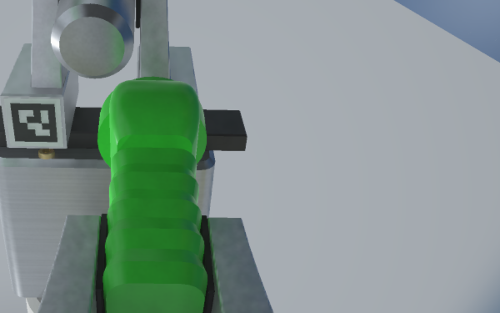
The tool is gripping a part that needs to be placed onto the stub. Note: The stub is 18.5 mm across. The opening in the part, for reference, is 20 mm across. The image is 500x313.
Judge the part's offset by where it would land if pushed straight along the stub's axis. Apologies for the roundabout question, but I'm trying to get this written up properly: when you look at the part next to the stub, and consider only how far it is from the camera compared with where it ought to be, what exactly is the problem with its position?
It's too far from the camera
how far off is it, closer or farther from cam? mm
farther, 19 mm
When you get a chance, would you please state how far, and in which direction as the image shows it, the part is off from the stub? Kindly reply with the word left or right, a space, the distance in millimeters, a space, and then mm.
right 15 mm
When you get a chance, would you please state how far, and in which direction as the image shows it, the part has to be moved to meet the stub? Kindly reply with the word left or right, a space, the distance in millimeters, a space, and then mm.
left 15 mm
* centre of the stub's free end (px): [91, 47]
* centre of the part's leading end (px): [151, 121]
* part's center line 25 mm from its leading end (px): [152, 191]
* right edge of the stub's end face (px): [124, 49]
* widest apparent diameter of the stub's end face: 66 px
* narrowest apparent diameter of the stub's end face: 58 px
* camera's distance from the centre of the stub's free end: 13.1 cm
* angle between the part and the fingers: 0°
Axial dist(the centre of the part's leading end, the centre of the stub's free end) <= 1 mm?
yes
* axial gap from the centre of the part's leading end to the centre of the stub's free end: 1 mm
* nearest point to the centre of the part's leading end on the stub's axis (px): [91, 48]
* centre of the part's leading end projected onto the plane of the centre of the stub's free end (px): [151, 119]
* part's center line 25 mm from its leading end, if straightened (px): [152, 191]
